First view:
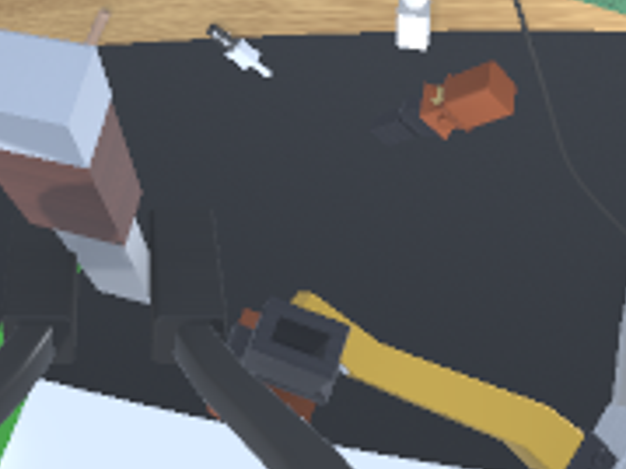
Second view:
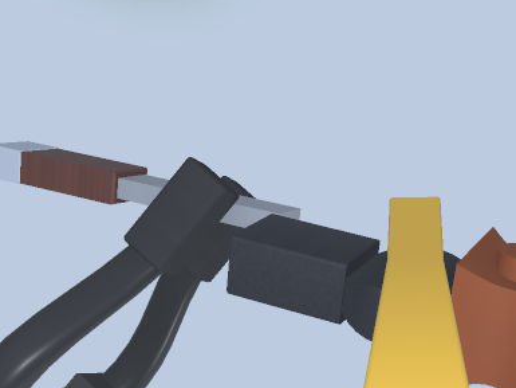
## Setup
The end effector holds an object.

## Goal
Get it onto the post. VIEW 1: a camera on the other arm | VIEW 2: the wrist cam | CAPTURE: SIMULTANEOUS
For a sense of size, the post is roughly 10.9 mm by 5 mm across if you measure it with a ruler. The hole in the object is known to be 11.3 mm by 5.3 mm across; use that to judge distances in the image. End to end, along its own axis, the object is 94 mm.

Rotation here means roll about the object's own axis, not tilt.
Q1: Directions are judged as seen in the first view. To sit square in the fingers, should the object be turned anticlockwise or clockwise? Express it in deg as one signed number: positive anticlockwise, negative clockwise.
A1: -17
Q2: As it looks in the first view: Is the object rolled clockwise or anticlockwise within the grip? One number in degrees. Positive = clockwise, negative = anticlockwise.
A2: -17
